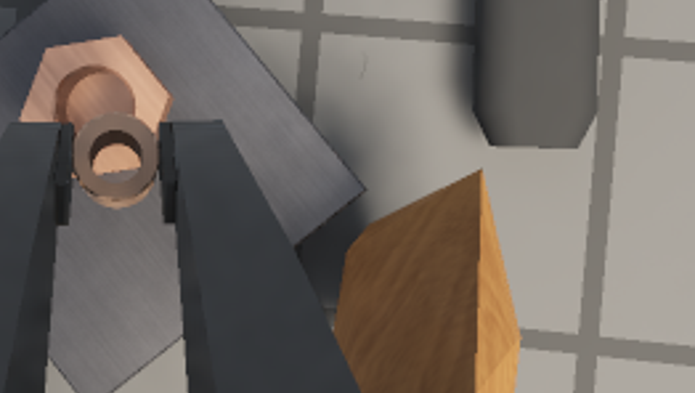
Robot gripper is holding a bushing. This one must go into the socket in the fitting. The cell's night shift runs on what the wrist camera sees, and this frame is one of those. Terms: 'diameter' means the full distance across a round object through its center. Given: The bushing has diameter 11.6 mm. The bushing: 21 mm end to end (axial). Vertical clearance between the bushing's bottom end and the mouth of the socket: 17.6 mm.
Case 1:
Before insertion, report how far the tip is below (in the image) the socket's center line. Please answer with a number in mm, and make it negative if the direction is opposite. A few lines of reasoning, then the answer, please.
Tip at (117, 168), socket at (93, 107)
Gap along the axis ≈ 17.6 mm
Pushed straight in, it lands at (130, 166)
Its miss has a component of 58.9 px down in the image
Scale that way ≈ 6.32 px/mm
Offset = 58.9 / 6.32 = 9.3 mm
Answer: 9.3
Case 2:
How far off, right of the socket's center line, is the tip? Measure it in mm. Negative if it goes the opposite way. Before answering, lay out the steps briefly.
Tip at (117, 168), socket at (93, 107)
Gap along the axis ≈ 17.6 mm
Pushed straight in, it lands at (130, 166)
Its miss has a component of 36.8 px right
Scale that way ≈ 6.26 px/mm
Offset = 36.8 / 6.26 = 5.9 mm
Answer: 5.9
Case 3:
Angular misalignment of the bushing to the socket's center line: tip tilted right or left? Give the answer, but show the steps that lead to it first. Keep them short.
Tip at (117, 168)
20 mm back along its center line: (115, 156)
If it were straight, that would be at (98, 170)
The difference has a component of 17.1 px right
At about 7.68 px/mm, that's 17.1 / 7.68 = 2.2 mm
Its back end leans asin(2.2 / 20) = 6° that way, so its tip points left
Answer: left
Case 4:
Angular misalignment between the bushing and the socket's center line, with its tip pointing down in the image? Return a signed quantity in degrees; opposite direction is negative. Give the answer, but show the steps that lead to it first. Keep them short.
Tip at (117, 168)
20 mm back along its center line: (115, 156)
If it were straight, that would be at (98, 170)
The difference has a component of 13.5 px up in the image
At about 7.75 px/mm, that's 13.5 / 7.75 = 1.7 mm
Its back end leans asin(1.7 / 20) = 5° that way, so its tip points down in the image
Answer: 5
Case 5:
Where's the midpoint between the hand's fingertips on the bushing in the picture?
(116, 141)
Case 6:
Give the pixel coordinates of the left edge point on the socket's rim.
(55, 107)
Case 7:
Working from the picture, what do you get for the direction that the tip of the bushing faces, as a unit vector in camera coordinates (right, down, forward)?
[0.01, 0.11, 0.99]
